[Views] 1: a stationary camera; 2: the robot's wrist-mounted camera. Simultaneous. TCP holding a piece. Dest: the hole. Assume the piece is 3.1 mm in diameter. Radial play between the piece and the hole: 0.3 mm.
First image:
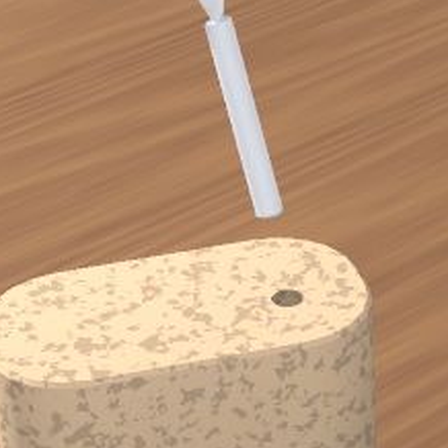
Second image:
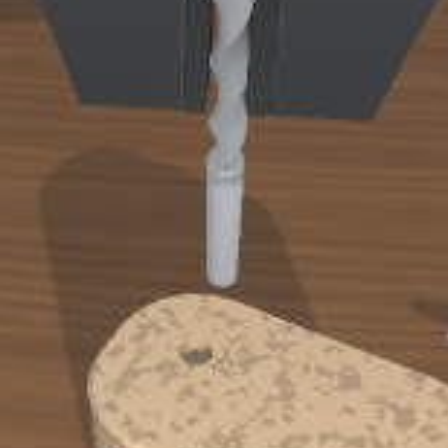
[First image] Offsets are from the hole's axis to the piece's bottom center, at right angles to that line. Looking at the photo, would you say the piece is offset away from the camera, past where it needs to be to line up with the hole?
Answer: No
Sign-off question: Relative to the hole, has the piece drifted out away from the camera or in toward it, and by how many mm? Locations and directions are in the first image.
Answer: In toward the camera, 2 mm
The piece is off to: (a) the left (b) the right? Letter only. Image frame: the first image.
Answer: a
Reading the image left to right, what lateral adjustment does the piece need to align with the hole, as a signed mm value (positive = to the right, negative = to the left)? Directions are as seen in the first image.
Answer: +1 mm
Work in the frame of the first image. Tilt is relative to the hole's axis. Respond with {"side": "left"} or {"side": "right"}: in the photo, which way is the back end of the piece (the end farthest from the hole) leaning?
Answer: {"side": "left"}
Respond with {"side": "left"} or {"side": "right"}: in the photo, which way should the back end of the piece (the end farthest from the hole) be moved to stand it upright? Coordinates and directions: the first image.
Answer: {"side": "right"}
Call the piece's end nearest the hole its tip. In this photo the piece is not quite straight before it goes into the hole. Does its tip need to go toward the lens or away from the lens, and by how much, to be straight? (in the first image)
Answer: Away from the lens, 17°
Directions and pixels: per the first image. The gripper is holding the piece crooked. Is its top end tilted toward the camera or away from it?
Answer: away
